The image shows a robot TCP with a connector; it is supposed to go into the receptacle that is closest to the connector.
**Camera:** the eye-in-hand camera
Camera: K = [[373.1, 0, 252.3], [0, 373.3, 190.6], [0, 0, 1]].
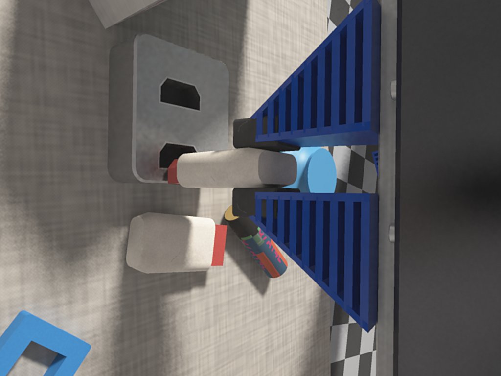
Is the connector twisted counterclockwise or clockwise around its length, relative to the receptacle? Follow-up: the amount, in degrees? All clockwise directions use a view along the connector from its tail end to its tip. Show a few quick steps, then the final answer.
Across its tip, its midline runs from [187, 183] to [187, 160]
Matched to the receptacle, that would run from [187, 183] to [187, 160]
So it's rolled about 0°
Answer: 0°
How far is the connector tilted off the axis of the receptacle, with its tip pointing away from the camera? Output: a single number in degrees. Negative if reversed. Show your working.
Tip at [187, 172]
30 mm back along its center line: [241, 169]
If it were straight, that would be at [242, 170]
The difference has a component of 1.4 px closer to the camera
At about 1.94 px/mm, that's 1.4 / 1.94 = 0.7 mm
Its tail end leans asin(0.7 / 30) = 1° that way, so its tip points farther from the camera
Answer: 1
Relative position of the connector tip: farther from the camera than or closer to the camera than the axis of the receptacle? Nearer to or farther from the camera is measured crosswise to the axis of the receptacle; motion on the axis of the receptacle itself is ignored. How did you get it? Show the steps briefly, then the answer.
Tip at [187, 172], receptacle at [180, 157]
Gap along the axis ≈ 2.4 mm
Pushed straight in, it lands at [183, 172]
Its miss has a component of 2.6 px farther from the camera
Scale that way ≈ 1.97 px/mm
Offset = 2.6 / 1.97 = 1.3 mm
Answer: farther
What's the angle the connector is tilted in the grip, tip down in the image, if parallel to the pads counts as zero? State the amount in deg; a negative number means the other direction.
0
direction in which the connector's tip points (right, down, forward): [-0.74, -0.01, 0.67]
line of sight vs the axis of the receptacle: 38°
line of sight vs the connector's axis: 38°
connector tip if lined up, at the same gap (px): [184, 156]
